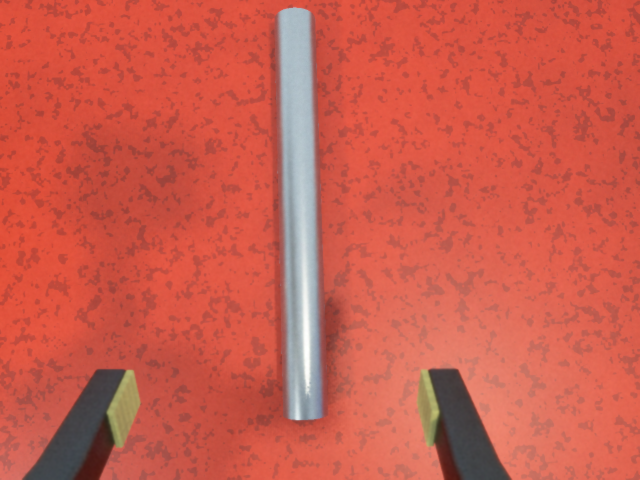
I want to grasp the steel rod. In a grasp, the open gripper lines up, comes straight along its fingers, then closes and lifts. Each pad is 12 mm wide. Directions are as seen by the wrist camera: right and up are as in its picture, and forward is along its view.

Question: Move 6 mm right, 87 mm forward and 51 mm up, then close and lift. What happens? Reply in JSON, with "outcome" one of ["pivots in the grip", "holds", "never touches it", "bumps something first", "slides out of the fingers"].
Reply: {"outcome": "holds"}

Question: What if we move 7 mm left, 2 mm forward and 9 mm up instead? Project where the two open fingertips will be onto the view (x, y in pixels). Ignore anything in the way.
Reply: [115, 352] and [392, 352]

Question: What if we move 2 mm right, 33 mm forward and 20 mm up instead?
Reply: [179, 297] and [406, 297]
